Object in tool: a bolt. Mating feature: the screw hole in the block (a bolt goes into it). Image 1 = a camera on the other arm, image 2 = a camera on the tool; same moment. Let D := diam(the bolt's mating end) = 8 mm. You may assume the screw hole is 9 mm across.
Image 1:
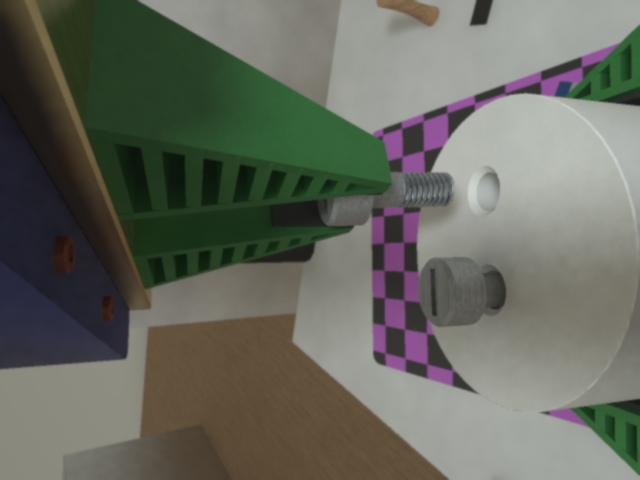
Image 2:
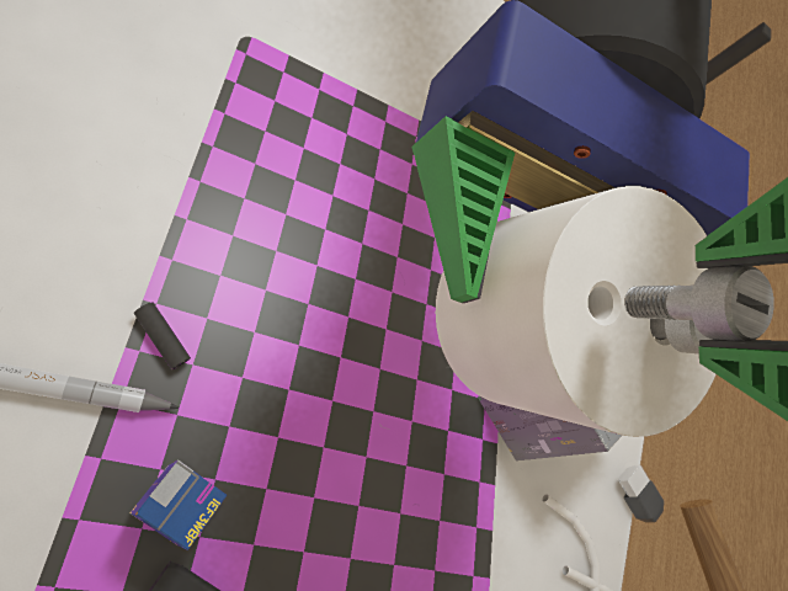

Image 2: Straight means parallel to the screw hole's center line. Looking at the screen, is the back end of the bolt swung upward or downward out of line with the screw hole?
downward
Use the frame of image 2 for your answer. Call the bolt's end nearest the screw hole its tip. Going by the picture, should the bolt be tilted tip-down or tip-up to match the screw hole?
tip-down
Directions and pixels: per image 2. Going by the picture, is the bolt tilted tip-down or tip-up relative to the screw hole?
tip-up
